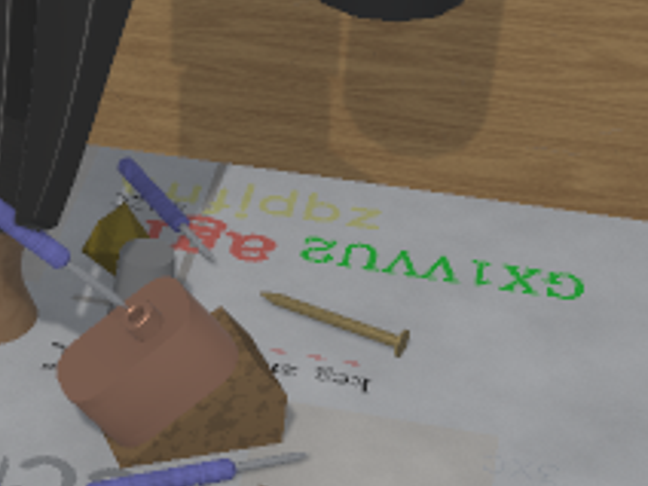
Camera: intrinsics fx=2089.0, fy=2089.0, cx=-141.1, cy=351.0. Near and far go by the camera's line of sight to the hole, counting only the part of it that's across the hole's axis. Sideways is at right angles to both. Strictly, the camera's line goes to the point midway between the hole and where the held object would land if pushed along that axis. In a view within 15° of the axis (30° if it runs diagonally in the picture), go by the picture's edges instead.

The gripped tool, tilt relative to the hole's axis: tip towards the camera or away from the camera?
towards
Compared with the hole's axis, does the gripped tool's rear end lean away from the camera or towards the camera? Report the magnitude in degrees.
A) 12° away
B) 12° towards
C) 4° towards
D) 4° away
A
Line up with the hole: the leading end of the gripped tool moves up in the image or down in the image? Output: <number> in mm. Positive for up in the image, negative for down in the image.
0.6
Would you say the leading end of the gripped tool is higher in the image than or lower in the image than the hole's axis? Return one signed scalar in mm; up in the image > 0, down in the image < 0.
-0.6
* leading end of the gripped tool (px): (126, 307)
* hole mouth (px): (135, 313)
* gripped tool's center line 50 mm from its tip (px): (11, 221)
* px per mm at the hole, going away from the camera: 1.9
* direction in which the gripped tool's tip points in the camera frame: [0.77, 0.53, 0.35]
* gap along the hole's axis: 4.7 mm
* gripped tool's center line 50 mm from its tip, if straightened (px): (35, 218)
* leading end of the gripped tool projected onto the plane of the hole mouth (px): (134, 315)
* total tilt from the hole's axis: 14°
